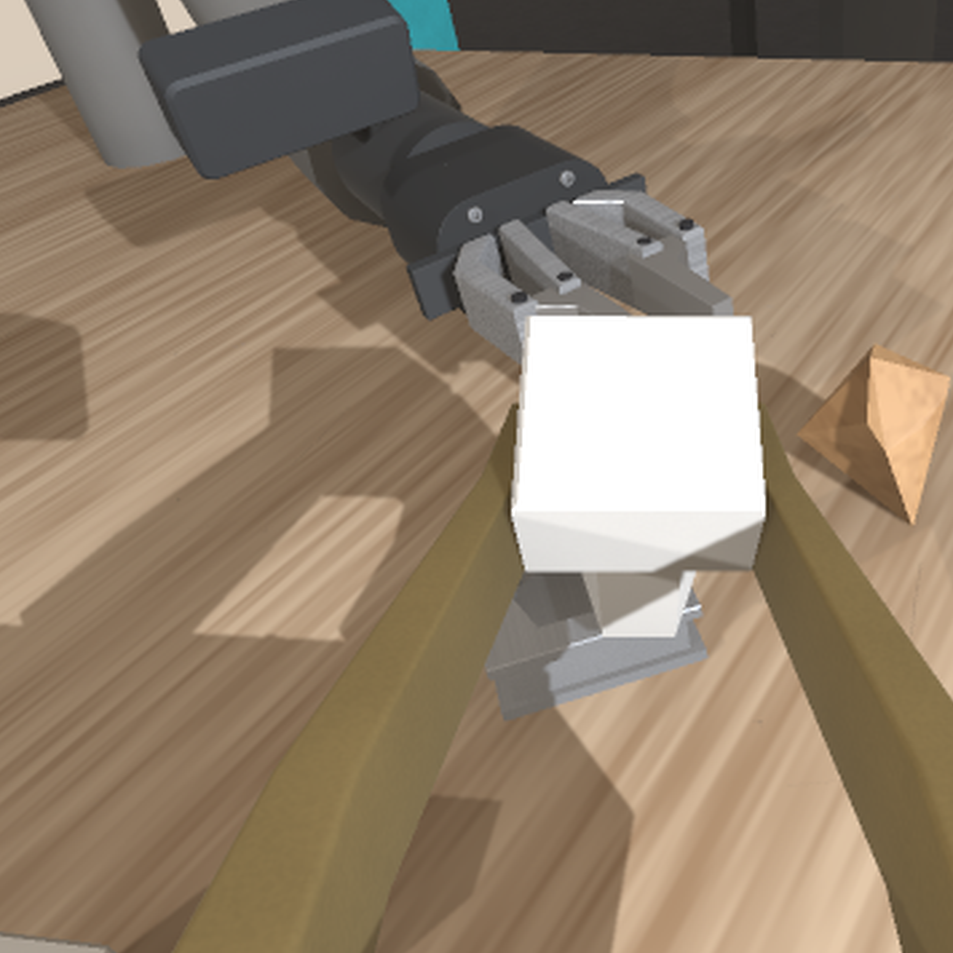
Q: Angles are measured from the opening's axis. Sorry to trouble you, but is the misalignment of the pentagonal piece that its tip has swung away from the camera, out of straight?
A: Yes
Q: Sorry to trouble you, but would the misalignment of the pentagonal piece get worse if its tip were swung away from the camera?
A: Yes
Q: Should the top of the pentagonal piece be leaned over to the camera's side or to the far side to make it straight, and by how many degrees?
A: To the far side, 22 degrees.
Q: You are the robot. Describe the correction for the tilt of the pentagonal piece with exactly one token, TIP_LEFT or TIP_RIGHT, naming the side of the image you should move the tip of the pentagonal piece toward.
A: TIP_RIGHT
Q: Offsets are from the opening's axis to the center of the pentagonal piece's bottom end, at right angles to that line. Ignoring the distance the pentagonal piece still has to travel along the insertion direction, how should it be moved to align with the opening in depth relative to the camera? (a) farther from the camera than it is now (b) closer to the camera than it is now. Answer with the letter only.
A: a
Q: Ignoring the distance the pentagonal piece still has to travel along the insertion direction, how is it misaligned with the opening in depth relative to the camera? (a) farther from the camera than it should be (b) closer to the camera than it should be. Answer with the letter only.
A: b
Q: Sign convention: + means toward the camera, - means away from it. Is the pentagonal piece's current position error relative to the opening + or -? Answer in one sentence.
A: The error is +.
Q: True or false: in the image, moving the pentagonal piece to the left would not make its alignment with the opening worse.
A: True
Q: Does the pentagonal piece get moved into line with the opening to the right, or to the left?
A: left
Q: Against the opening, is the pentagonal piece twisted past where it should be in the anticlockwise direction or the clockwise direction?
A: clockwise
